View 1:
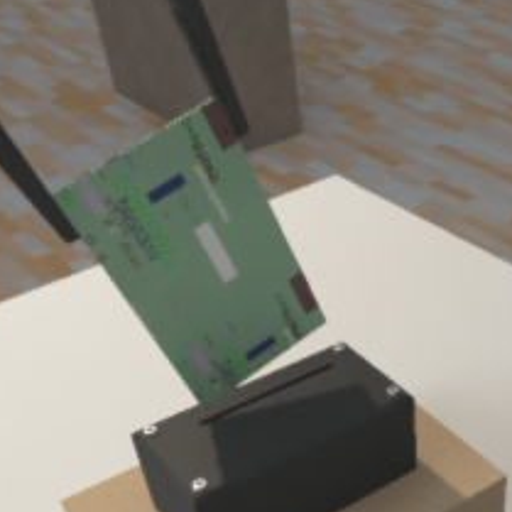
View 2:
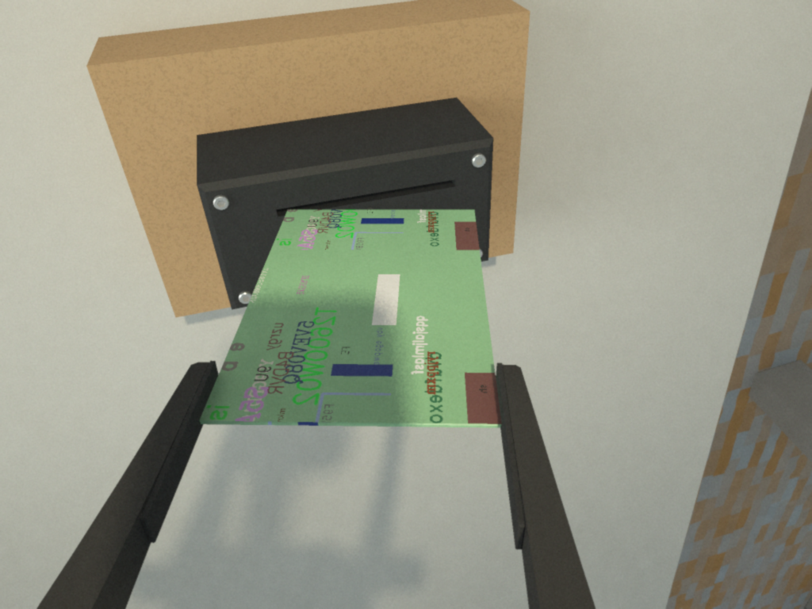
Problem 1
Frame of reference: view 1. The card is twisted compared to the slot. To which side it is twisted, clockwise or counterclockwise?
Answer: Clockwise
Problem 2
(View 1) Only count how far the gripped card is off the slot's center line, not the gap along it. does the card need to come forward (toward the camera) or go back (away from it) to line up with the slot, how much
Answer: forward, 1.8 mm
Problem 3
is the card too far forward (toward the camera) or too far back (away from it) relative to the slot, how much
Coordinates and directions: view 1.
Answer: too far back, 1.8 mm
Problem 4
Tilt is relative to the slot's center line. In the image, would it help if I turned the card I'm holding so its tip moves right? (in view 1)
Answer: No
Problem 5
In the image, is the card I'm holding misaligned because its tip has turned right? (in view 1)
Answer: Yes
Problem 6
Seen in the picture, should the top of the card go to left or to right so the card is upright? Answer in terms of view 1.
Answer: right
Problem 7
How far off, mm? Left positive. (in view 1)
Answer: -0.7 mm
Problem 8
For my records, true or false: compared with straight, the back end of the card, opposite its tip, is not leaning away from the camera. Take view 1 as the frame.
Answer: True
